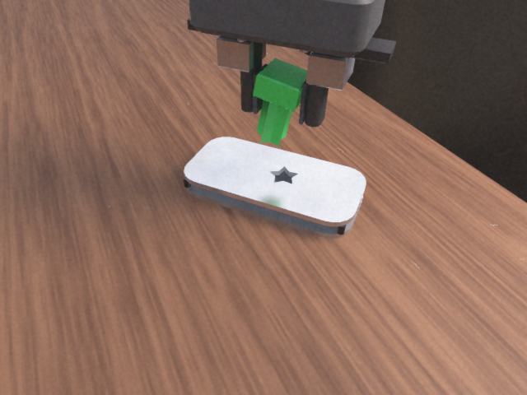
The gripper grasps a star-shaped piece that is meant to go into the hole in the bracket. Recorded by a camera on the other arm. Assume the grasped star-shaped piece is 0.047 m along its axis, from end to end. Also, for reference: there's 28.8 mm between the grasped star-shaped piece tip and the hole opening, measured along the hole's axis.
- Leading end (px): [270, 136]
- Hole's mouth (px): [283, 175]
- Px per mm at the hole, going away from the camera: 0.9
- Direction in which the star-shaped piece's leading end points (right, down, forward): [-0.19, 0.69, 0.70]
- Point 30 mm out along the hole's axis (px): [286, 139]
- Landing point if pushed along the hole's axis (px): [269, 171]
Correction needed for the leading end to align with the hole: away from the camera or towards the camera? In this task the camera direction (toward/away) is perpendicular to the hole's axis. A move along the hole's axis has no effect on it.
Towards
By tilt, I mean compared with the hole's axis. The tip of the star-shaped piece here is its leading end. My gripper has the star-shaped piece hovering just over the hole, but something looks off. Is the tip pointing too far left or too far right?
Too far left.
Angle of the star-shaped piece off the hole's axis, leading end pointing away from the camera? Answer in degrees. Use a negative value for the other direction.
4.1
